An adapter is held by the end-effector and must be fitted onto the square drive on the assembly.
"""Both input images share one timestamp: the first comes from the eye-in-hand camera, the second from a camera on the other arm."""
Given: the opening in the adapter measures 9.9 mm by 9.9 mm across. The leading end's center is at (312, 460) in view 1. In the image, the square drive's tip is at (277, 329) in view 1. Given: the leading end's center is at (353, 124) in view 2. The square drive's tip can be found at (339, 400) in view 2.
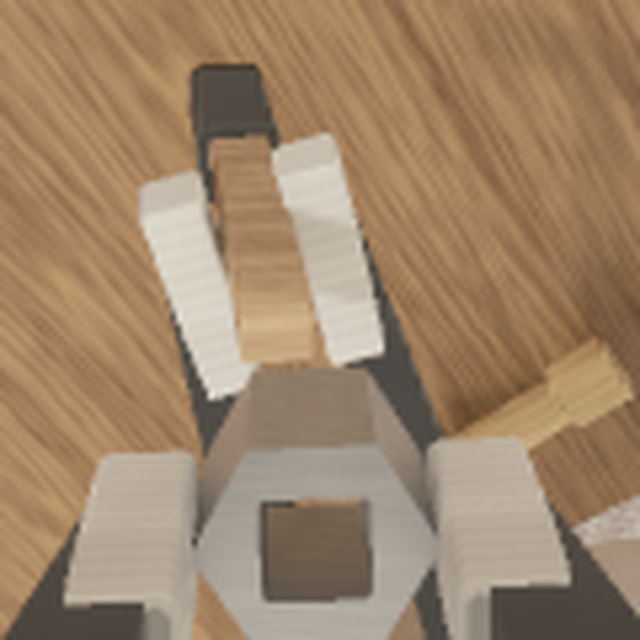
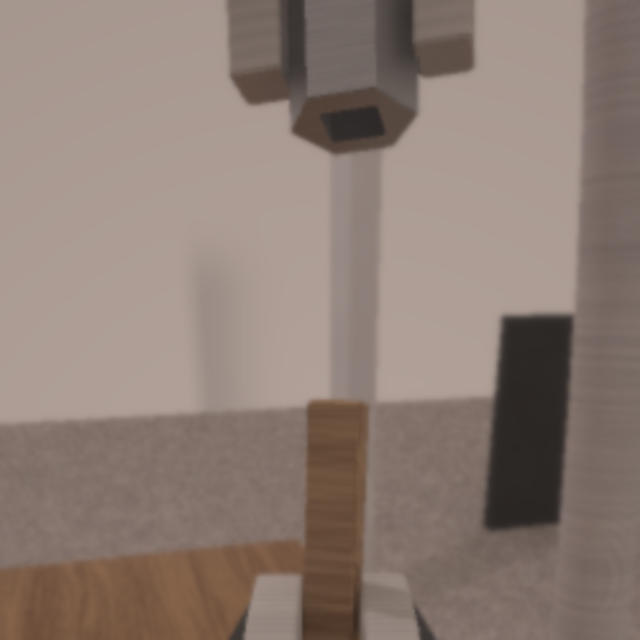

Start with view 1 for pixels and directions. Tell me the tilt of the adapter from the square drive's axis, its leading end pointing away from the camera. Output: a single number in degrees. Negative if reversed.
+7
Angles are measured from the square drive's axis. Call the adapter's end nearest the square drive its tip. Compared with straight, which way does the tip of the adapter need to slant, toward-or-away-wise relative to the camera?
Toward the camera
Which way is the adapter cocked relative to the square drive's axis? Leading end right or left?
right
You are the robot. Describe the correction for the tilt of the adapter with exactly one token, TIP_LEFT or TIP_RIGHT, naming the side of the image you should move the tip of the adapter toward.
TIP_LEFT
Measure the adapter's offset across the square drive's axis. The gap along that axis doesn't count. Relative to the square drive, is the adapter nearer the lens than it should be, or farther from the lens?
Nearer
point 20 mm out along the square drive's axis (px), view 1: (291, 395)
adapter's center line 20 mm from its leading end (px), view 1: (315, 539)
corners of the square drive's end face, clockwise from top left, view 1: (243, 301), (307, 297), (309, 356), (246, 361)
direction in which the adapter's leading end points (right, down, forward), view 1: [-0.02, -0.39, 0.92]
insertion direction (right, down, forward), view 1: [-0.11, -0.49, 0.86]
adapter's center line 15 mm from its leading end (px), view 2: (351, 30)
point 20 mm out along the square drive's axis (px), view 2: (343, 280)
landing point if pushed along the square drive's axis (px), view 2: (343, 401)
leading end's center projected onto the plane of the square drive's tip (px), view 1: (274, 294)
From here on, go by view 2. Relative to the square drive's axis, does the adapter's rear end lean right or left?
left
